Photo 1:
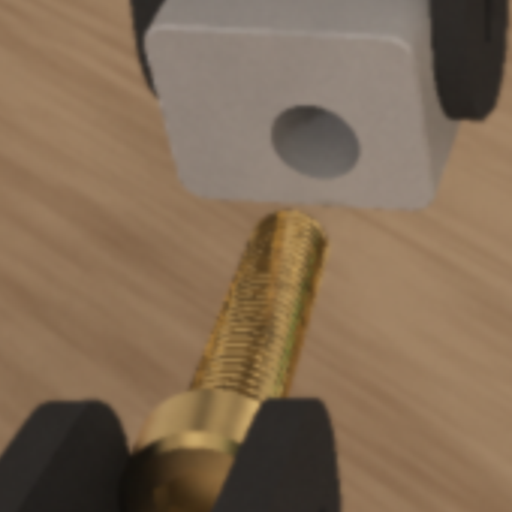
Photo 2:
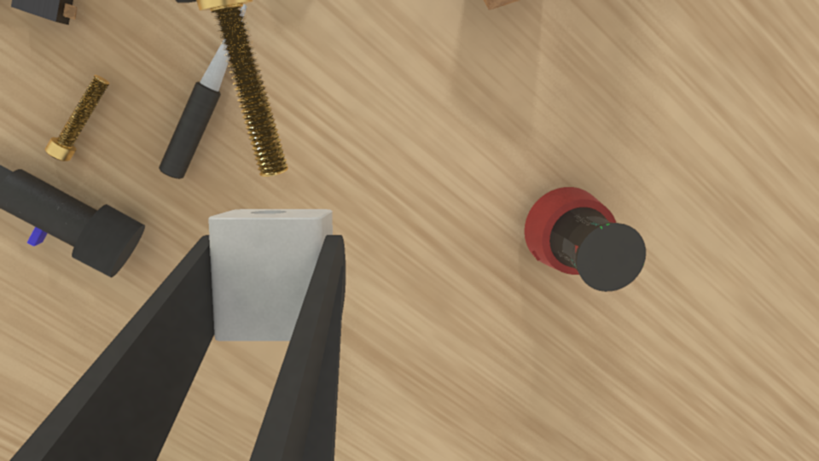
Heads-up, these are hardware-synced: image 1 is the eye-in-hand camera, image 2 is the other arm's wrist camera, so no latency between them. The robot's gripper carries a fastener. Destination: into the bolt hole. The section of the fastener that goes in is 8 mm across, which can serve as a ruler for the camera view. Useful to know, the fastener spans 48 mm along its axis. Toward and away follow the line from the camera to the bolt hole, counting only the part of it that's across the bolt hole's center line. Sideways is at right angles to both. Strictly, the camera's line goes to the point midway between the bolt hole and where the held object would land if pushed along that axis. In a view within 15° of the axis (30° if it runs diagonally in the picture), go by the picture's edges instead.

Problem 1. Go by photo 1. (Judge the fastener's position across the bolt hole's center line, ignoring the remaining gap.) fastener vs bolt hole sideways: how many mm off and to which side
1.7 mm, right
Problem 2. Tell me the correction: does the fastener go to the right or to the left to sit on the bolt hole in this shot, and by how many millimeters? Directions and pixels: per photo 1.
To the left, 1.7 millimeters
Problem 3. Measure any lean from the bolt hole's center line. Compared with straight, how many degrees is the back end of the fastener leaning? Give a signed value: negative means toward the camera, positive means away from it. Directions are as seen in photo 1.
-18°
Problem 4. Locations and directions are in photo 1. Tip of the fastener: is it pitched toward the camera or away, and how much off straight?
Away, 18°
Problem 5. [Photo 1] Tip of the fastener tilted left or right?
Left
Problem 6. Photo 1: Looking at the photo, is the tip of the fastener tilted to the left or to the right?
To the left.
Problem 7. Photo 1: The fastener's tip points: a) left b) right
a
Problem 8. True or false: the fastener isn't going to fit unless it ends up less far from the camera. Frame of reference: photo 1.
True
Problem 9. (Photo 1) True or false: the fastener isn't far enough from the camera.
False
